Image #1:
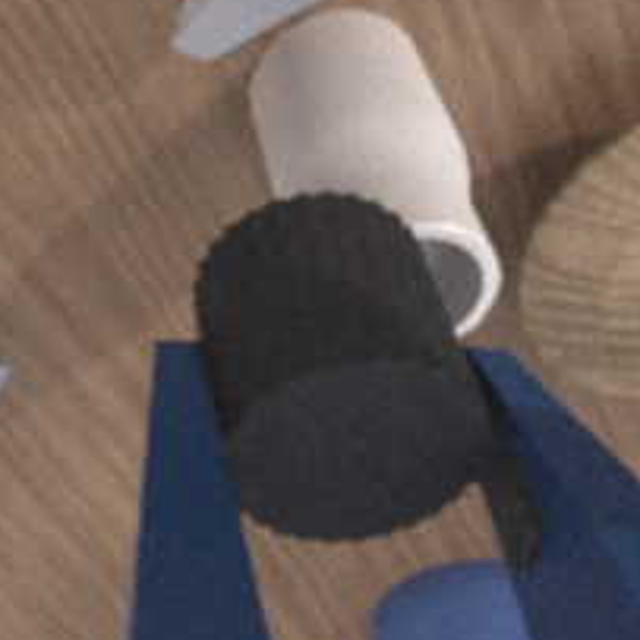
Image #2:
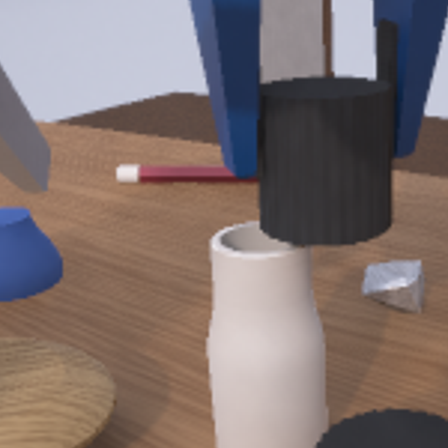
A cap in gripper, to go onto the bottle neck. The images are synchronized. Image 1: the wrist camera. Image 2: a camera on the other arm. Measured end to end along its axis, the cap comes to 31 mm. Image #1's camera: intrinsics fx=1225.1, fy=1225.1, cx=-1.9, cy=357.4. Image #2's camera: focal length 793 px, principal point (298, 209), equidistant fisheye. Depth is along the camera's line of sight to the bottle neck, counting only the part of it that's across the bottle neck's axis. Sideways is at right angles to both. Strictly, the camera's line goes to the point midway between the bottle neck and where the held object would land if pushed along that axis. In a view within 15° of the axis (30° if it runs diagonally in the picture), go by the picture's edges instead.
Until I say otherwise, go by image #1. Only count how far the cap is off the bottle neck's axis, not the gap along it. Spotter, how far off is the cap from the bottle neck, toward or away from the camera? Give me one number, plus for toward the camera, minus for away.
+9 mm
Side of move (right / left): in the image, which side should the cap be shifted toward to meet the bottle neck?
Right
